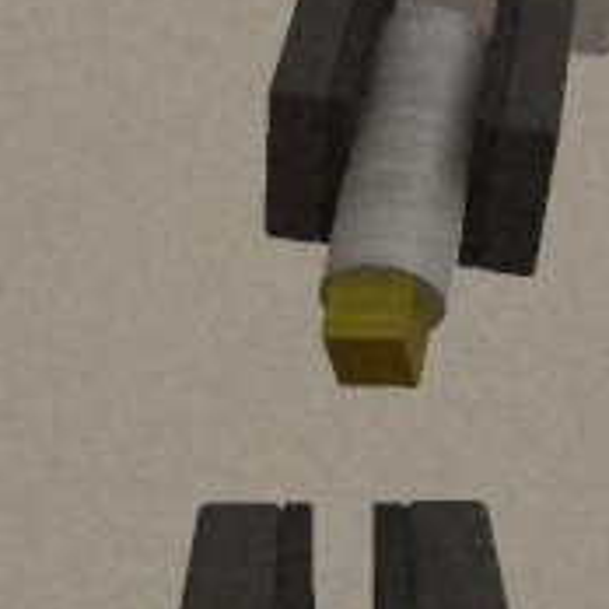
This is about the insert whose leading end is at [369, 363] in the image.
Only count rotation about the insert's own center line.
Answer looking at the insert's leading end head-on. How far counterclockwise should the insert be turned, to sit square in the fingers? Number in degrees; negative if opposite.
-13.7

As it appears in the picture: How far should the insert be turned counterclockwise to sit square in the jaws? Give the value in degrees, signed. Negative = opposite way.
-13.7

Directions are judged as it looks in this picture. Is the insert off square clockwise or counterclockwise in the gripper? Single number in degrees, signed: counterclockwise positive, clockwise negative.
13.7

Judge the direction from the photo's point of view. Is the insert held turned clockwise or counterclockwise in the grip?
Counterclockwise
